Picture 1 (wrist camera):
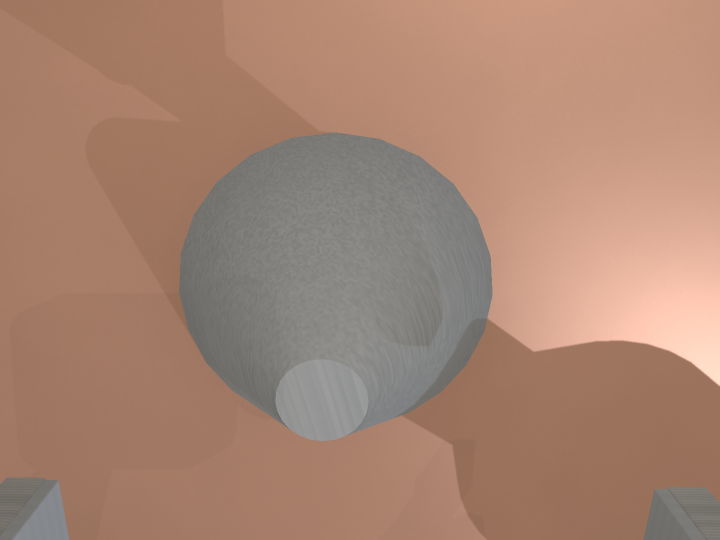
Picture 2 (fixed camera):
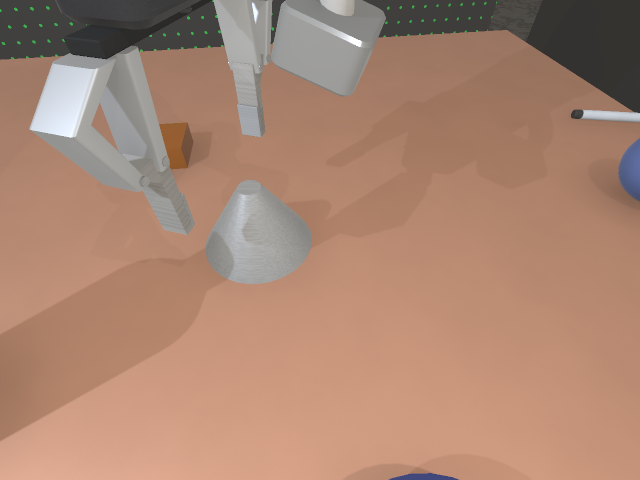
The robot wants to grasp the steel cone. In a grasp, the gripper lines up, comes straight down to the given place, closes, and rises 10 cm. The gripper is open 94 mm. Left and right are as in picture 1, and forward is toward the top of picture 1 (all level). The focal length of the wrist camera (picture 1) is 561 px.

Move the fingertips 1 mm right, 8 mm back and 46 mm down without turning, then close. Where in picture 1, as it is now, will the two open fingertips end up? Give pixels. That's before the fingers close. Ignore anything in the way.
[169, 406] and [553, 411]

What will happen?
It slips out of the fingers as they lift.
